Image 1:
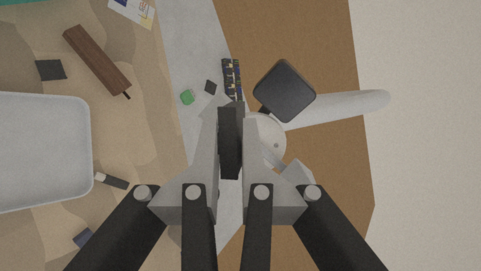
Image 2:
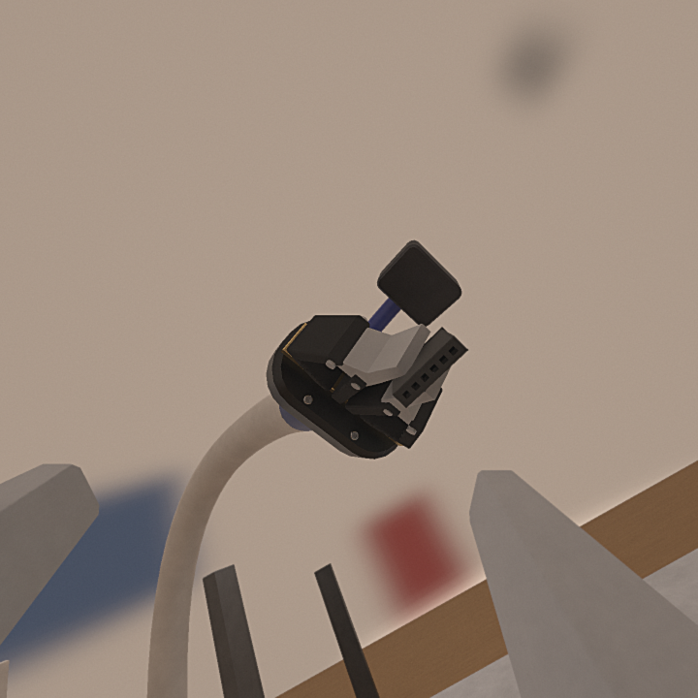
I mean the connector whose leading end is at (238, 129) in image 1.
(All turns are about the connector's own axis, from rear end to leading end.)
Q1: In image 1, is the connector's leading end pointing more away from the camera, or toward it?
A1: Away

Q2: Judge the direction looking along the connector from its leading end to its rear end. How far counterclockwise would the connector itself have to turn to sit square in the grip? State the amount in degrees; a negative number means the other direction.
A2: +1

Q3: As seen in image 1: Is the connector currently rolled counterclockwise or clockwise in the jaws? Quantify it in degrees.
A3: Counterclockwise, 1 degree
